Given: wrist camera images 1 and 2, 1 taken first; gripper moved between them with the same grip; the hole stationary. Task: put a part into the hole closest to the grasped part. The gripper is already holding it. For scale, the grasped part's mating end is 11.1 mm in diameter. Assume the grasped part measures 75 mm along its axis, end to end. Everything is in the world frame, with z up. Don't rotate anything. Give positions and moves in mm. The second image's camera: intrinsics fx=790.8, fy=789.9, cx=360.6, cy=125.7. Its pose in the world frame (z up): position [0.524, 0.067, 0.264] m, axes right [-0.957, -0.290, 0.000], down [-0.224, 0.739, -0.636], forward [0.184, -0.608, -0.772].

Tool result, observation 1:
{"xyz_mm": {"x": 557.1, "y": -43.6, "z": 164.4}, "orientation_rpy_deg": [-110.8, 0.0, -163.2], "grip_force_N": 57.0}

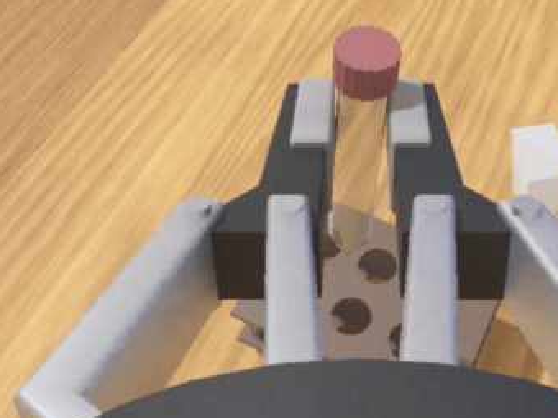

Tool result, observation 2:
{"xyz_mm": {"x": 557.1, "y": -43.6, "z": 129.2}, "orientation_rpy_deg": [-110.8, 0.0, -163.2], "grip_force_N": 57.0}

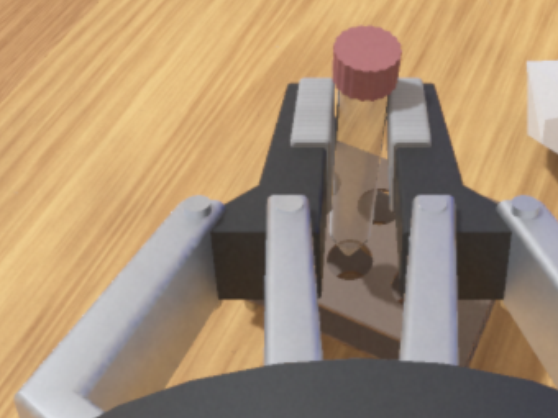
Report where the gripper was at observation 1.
{"x": 557.1, "y": -43.6, "z": 164.4}
